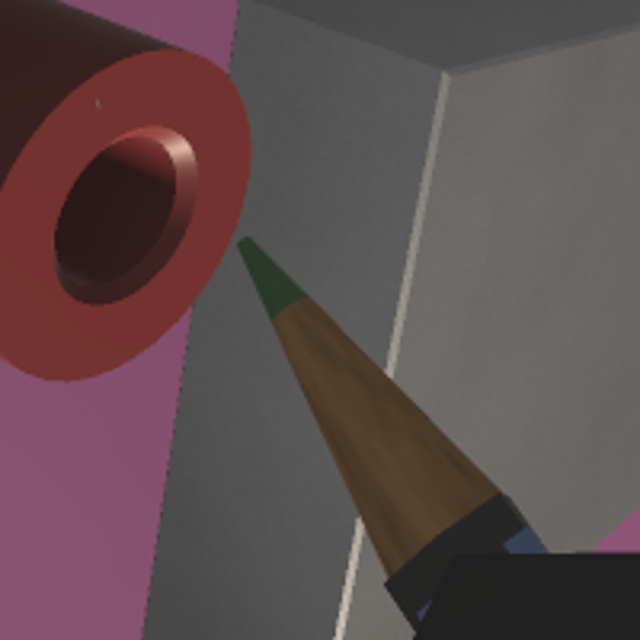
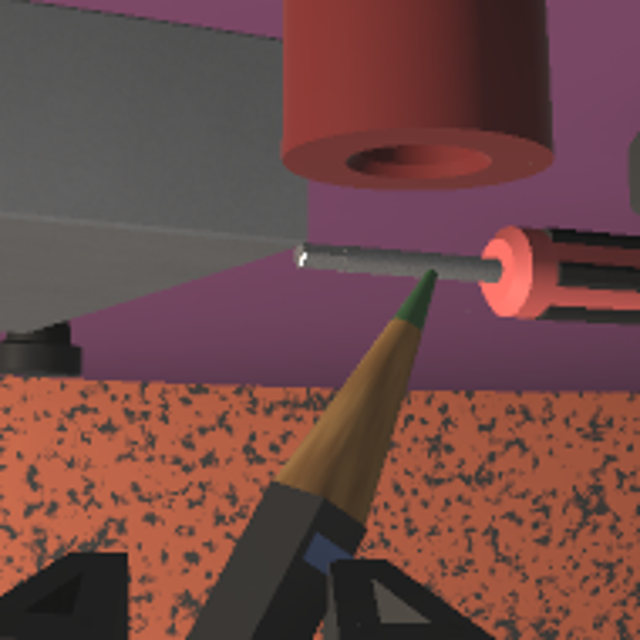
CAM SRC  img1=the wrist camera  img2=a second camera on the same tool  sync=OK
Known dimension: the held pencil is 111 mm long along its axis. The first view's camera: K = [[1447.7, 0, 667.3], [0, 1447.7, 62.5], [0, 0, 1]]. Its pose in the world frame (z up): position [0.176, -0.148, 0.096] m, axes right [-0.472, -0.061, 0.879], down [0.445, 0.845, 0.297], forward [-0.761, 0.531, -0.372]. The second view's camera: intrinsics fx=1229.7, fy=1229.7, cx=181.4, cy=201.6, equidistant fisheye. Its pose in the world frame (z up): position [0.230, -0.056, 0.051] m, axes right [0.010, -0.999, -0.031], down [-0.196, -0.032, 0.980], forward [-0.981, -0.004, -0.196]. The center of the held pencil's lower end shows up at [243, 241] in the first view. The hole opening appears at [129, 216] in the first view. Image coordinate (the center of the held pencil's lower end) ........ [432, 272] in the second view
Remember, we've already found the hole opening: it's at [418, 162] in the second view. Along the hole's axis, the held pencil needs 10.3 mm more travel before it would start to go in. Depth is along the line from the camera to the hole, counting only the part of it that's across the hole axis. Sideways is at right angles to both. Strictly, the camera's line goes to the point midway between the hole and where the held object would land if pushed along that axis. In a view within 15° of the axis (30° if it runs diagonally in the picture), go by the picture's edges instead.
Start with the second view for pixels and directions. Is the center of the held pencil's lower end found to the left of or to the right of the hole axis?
Right
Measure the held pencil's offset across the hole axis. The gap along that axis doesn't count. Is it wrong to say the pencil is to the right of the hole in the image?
No
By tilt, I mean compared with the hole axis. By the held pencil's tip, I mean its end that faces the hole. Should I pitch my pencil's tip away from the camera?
No.
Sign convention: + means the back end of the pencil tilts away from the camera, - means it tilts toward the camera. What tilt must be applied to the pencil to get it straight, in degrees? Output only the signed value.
+21
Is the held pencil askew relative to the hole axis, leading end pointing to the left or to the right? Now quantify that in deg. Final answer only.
Right, 23°
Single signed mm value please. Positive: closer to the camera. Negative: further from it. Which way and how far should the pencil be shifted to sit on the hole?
1.2
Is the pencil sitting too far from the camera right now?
Yes
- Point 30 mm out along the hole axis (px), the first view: [463, 367]
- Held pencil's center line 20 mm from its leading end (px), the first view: [400, 469]
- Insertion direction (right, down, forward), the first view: [-0.88, -0.30, 0.37]
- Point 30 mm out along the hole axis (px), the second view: [416, 482]
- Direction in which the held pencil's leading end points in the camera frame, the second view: [0.47, -0.78, 0.41]
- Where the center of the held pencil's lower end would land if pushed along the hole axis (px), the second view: [431, 165]
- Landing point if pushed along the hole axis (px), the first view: [135, 193]
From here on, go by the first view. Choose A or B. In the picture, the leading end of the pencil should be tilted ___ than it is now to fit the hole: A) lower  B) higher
A
